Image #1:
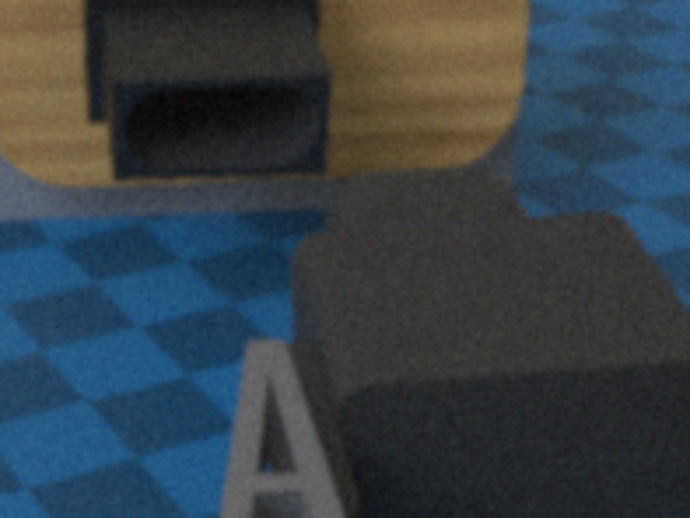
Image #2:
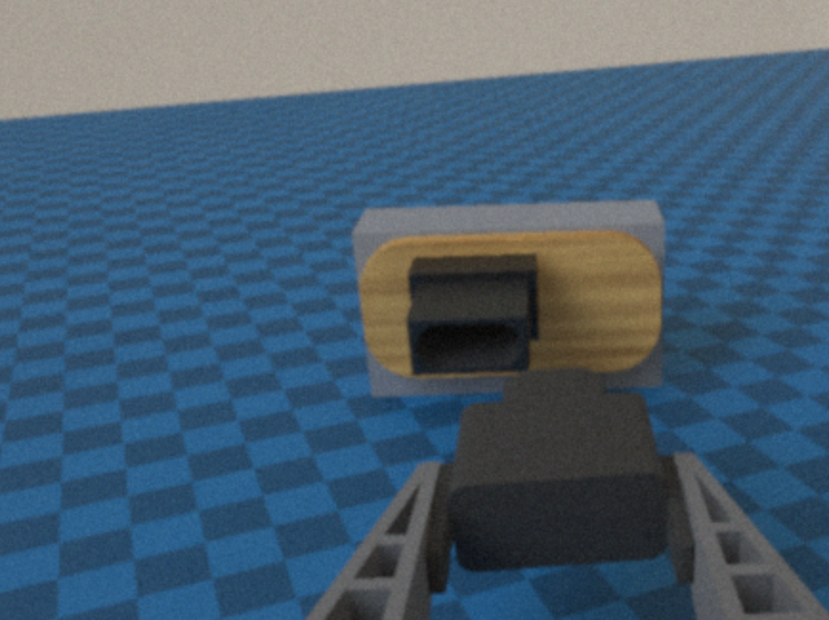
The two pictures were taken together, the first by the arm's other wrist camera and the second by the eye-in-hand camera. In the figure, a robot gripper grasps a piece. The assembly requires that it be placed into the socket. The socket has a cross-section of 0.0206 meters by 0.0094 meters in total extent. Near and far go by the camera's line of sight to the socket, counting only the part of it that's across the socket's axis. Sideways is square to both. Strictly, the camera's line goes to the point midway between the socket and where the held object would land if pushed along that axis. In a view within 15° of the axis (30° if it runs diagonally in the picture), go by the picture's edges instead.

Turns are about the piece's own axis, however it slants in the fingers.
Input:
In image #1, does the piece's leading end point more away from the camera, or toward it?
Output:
Away

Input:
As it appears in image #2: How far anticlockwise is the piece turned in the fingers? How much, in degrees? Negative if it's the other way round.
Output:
+2
